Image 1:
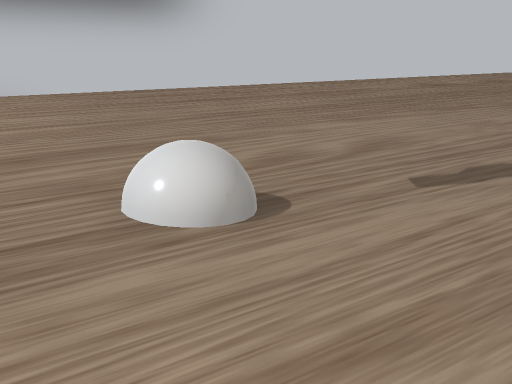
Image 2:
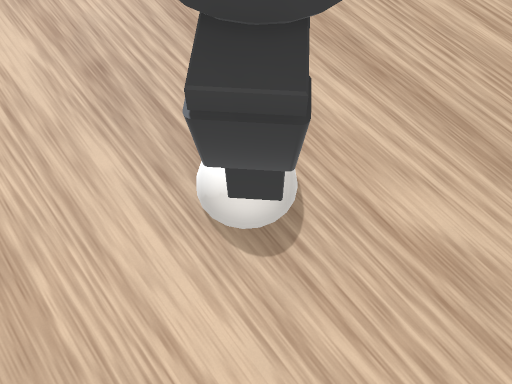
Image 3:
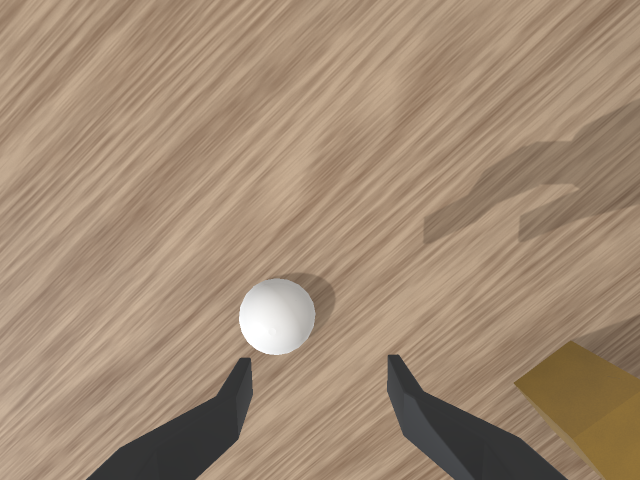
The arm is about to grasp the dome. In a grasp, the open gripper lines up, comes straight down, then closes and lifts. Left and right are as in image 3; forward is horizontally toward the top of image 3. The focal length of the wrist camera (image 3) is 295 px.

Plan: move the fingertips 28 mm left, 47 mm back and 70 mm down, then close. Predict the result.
The fingers miss it, and close on air.

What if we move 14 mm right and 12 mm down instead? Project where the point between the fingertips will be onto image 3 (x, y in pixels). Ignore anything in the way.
[350, 358]

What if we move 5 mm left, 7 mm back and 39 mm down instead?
[308, 343]

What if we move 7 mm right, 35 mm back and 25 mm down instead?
[332, 409]

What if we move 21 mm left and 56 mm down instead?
[282, 318]

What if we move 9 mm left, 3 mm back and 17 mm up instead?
[294, 412]

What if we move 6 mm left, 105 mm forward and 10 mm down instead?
[303, 104]
